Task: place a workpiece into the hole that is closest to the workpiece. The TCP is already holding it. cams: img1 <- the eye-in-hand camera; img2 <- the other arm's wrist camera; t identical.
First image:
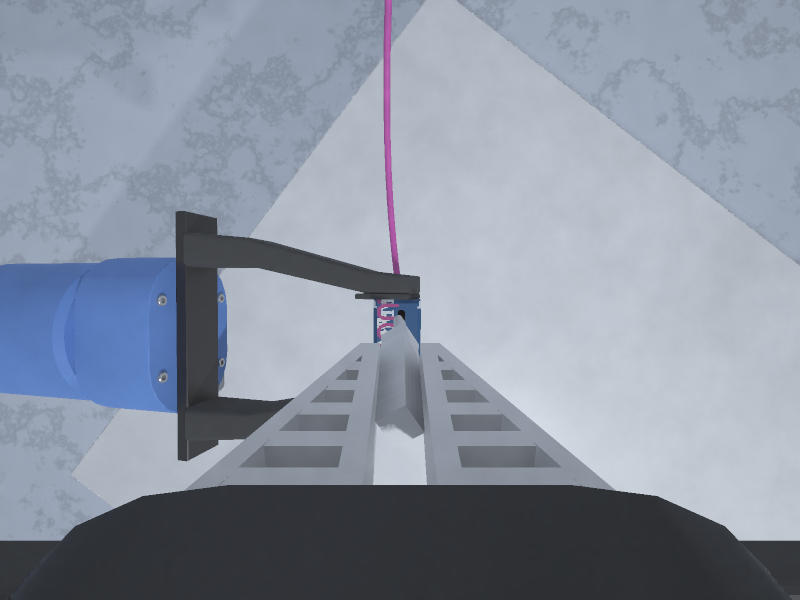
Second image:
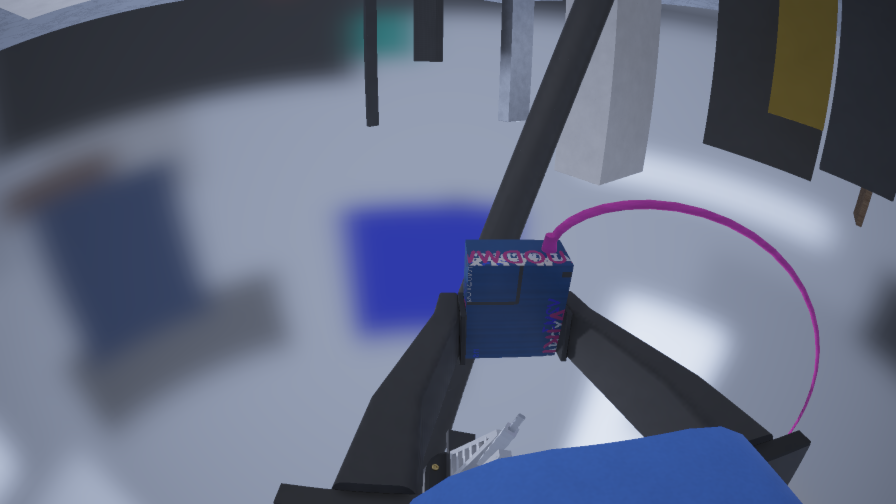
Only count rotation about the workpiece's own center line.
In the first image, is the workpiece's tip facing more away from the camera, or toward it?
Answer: away
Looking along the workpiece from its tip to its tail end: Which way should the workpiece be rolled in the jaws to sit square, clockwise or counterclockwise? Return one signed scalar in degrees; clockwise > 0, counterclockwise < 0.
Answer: -31.2
